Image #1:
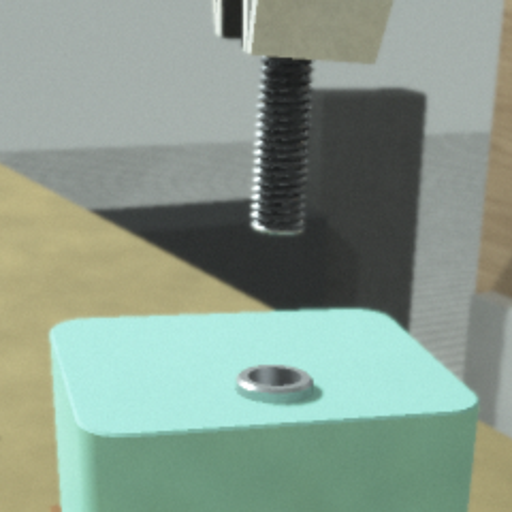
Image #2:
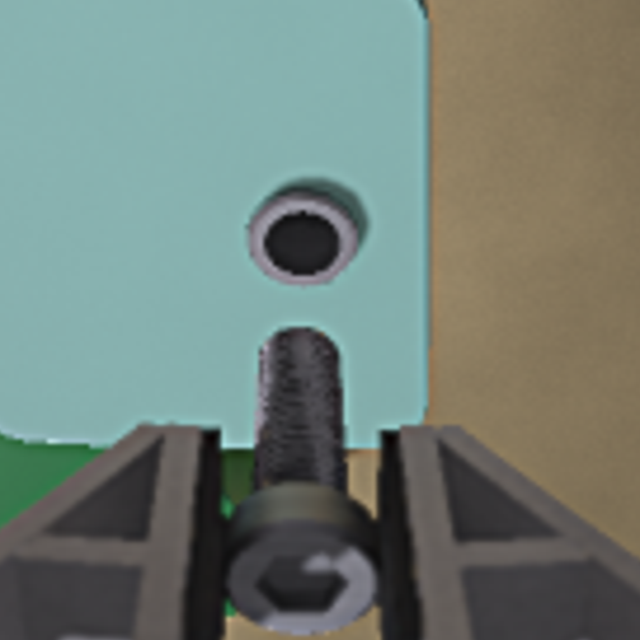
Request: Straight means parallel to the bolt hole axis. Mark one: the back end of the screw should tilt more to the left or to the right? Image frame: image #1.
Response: left
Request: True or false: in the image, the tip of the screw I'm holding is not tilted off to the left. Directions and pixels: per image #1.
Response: False
